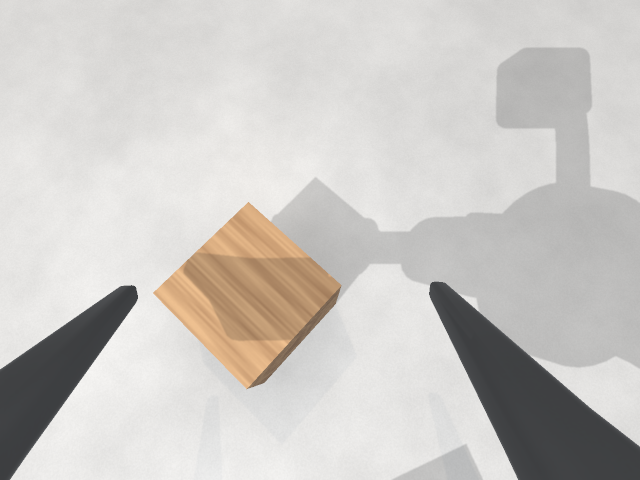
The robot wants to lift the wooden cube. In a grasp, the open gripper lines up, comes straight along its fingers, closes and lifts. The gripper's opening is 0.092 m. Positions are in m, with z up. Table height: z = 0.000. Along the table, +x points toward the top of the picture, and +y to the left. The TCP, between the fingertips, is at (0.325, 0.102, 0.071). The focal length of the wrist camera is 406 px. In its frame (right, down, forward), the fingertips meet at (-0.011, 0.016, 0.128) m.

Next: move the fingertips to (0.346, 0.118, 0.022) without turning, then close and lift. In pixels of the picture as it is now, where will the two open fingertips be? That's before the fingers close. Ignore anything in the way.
(154, 262) and (360, 260)

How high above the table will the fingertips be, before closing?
0.022 m

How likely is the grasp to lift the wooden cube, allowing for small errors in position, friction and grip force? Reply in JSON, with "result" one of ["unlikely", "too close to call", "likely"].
{"result": "likely"}

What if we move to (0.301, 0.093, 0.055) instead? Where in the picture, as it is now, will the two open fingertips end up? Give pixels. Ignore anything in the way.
(175, 372) and (450, 368)

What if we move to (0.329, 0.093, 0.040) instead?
(196, 295) and (430, 292)

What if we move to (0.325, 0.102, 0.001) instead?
(198, 317) and (390, 315)
